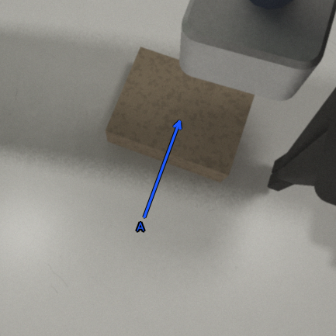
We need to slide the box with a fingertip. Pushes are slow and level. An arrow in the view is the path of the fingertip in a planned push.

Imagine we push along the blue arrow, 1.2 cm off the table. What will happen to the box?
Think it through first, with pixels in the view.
The push goes from (144, 216) to (179, 121).
In the view, it goes mostly up.
The center of mass is at (180, 114).
The push's line passes through the center of mass.
Pushing up, through the center of mass, slides it with almost no turn.
Answer: It slides along with almost no turn.
